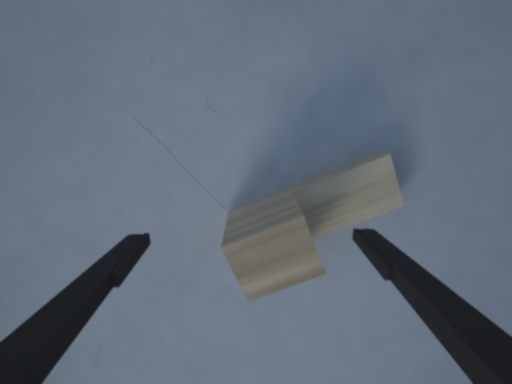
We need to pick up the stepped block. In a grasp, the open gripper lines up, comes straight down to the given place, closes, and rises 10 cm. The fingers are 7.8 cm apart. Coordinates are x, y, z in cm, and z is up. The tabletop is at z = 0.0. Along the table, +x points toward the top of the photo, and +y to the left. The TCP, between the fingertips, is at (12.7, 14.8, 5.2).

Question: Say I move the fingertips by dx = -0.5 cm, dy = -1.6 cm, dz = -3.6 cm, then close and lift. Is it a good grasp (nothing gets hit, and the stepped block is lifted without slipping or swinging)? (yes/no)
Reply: no

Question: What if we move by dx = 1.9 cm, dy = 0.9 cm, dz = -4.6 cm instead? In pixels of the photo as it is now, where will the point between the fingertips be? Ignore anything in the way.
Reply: (234, 165)

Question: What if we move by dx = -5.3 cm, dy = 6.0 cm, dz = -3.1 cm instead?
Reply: (142, 301)

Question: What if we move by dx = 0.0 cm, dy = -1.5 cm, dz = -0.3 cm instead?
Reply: (290, 231)
